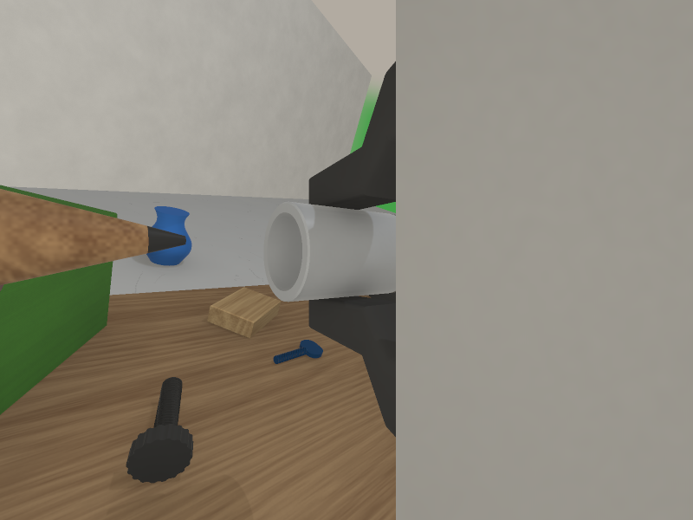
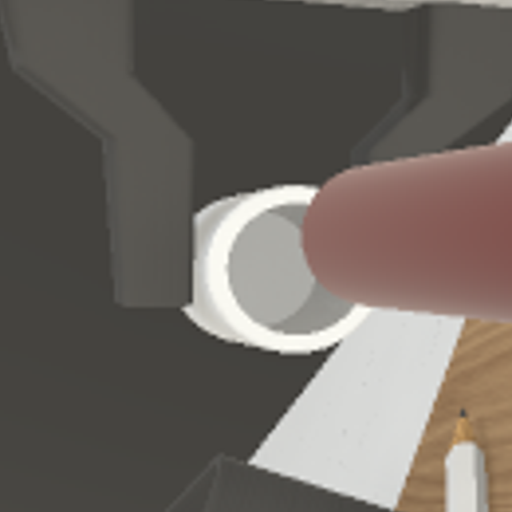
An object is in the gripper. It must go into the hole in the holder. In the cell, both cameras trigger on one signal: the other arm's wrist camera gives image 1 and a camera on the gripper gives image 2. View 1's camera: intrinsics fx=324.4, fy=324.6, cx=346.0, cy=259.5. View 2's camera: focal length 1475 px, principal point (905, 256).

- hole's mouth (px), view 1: (282, 251)
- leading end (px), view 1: (185, 240)
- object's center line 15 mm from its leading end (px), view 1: (82, 238)
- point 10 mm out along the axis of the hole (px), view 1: (241, 251)
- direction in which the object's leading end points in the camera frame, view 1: [0.80, -0.02, 0.60]
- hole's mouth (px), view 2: (298, 269)
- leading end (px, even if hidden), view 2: (322, 237)
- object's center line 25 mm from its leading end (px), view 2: (376, 236)
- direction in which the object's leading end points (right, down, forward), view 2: [-0.57, 0.00, 0.82]
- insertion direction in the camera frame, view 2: [-0.56, 0.01, 0.83]
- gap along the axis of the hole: 22 mm
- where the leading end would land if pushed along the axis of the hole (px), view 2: (286, 240)
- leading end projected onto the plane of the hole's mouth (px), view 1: (291, 243)

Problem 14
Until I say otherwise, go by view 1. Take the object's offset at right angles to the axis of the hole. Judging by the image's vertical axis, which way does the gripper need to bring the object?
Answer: Down

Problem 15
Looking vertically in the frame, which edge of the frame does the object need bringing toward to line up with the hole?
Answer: The bottom edge

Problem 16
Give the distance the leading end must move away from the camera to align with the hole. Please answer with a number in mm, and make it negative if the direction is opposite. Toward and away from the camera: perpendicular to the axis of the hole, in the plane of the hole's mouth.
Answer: 4

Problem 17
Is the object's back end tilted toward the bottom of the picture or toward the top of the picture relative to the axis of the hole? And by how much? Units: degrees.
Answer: 0.9° down

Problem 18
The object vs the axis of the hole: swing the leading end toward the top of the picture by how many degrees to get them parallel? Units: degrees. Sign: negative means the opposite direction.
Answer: -0.9
